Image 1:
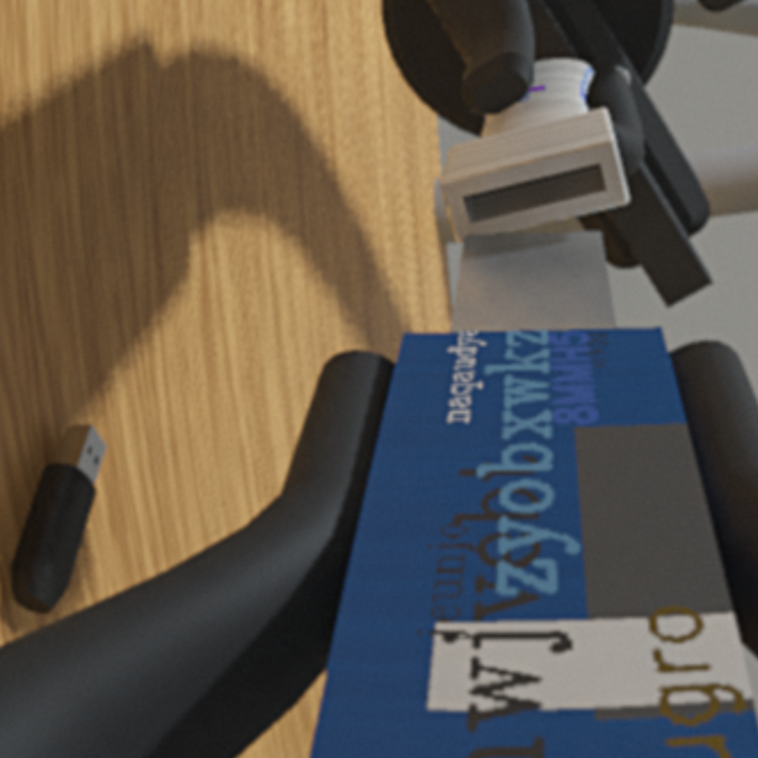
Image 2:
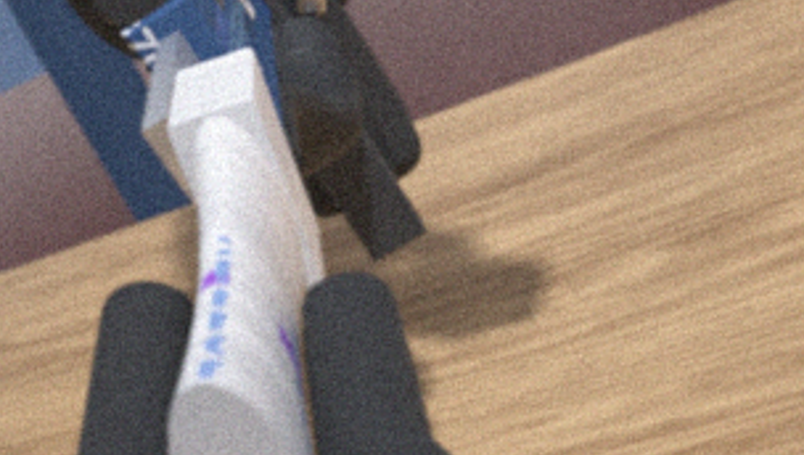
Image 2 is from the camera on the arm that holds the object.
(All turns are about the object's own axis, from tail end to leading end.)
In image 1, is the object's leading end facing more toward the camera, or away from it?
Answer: toward
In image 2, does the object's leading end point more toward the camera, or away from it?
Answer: away
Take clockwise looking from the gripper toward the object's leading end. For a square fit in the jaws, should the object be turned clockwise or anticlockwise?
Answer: clockwise
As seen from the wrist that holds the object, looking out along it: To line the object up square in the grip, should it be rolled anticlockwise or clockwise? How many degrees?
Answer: clockwise, 17 degrees
